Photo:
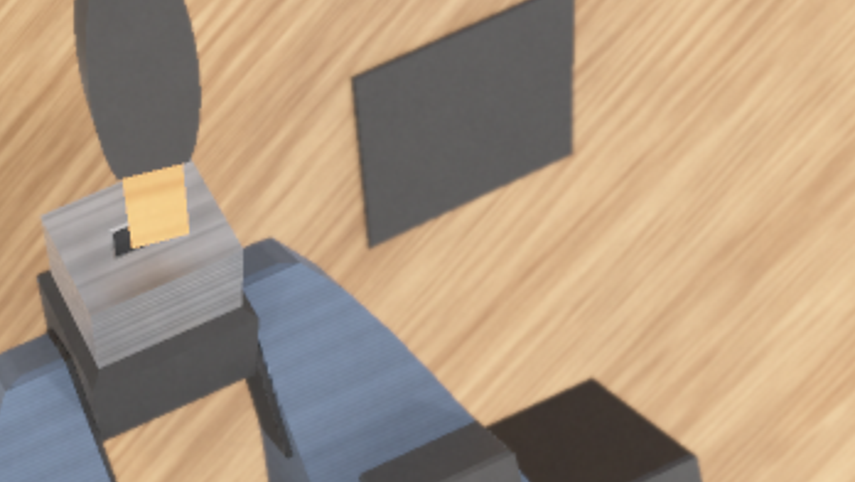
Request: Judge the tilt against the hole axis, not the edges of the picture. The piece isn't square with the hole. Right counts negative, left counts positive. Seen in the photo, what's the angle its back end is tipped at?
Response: 2.0°

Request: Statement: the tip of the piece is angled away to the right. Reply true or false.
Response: true

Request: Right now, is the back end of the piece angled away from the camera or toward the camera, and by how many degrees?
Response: Away from the camera, 7.7 degrees

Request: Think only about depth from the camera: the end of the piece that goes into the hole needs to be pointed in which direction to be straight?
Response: Away from the camera

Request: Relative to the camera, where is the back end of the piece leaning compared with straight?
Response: Away from the camera

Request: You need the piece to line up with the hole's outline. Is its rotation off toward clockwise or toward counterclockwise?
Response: It's off toward clockwise.

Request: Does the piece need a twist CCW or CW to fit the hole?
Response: It needs a 10.2° twist CCW.

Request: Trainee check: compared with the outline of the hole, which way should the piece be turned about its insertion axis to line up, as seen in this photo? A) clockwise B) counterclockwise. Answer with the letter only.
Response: B

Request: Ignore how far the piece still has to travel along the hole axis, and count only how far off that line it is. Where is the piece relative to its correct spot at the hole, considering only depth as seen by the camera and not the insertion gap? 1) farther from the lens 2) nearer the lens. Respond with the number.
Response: 2

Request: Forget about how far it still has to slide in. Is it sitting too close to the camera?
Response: Yes

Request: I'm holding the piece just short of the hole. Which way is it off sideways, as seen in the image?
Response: Right.

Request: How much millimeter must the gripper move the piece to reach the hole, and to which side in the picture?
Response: 1.8 mm to the left
